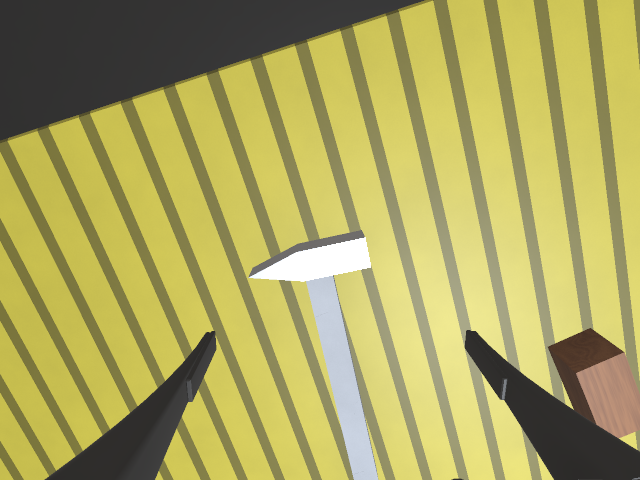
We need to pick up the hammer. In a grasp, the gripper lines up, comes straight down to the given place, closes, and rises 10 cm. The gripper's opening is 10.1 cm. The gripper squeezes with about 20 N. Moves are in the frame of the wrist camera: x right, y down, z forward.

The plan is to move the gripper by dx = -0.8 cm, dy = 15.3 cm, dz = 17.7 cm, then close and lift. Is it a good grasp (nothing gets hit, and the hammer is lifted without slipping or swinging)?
No.

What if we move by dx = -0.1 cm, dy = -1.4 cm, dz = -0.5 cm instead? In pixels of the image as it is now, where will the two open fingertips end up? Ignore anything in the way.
(210, 306) and (467, 305)

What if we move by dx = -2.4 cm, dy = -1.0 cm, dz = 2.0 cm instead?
(174, 307) and (396, 306)
